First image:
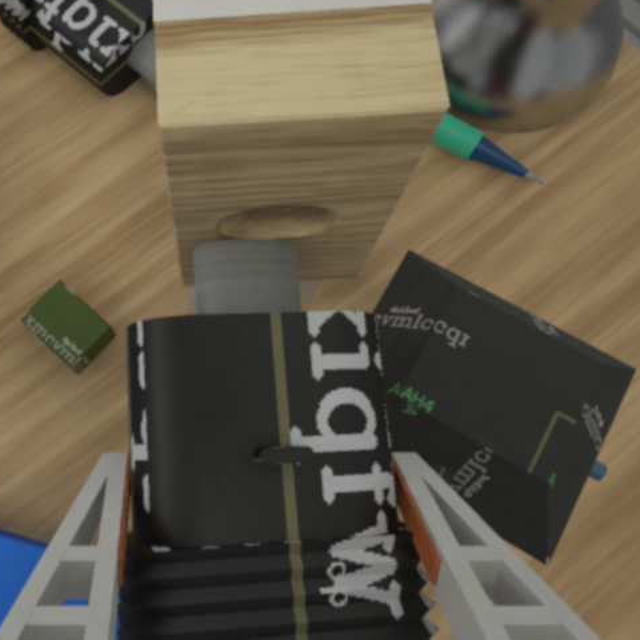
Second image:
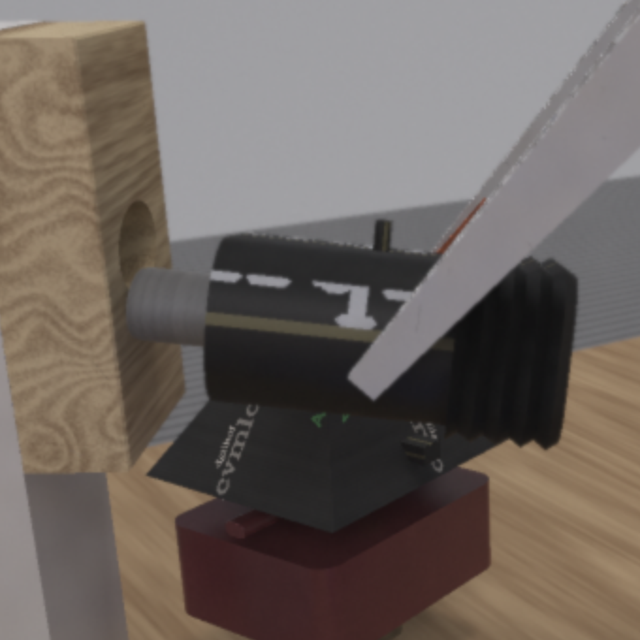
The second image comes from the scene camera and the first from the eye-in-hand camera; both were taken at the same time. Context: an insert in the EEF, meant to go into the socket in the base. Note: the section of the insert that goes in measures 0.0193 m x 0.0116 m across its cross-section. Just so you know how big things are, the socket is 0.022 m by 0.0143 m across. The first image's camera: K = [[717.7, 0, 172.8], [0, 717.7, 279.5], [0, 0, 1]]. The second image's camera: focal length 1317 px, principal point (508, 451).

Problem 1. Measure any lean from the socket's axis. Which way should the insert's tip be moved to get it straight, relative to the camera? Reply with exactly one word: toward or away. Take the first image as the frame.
away
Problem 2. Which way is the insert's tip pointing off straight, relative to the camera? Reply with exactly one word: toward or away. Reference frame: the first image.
toward
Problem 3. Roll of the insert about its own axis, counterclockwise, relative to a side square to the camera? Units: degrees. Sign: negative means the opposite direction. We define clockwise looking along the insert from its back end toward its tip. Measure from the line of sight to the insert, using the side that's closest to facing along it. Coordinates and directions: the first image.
-14
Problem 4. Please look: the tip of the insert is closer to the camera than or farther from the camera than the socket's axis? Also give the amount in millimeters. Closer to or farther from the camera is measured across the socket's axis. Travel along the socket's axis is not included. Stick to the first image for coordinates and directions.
7.3 mm farther
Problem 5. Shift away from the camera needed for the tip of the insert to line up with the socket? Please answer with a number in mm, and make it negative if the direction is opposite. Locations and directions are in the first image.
-7.3
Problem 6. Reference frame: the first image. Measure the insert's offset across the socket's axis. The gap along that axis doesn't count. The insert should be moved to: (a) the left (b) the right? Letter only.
b
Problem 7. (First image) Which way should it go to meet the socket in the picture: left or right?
Right
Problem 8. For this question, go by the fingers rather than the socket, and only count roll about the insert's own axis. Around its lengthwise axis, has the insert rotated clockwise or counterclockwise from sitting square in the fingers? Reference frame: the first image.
clockwise
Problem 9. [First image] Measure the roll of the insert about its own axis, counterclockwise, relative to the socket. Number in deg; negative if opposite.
-11
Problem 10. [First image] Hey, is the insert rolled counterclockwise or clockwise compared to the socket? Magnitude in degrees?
11 deg clockwise
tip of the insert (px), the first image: (244, 247)
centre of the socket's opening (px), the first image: (278, 223)
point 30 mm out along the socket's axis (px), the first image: (293, 394)
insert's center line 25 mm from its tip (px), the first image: (254, 383)
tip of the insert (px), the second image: (141, 303)
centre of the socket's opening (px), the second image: (138, 246)
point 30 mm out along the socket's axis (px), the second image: (325, 244)
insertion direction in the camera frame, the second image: [-1.00, 0.01, 0.01]
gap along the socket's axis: 1.0 mm
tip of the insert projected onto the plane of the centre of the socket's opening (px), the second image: (134, 303)
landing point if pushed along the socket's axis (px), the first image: (244, 242)
